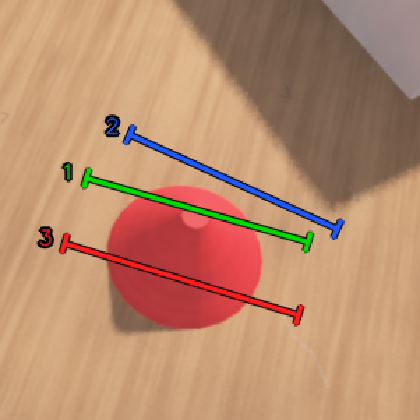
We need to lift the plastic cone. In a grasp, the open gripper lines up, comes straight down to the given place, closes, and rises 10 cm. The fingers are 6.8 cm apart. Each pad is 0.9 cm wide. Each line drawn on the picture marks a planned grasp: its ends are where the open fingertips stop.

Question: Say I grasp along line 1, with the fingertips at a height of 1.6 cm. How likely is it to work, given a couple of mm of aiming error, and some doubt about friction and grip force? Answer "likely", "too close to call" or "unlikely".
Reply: unlikely
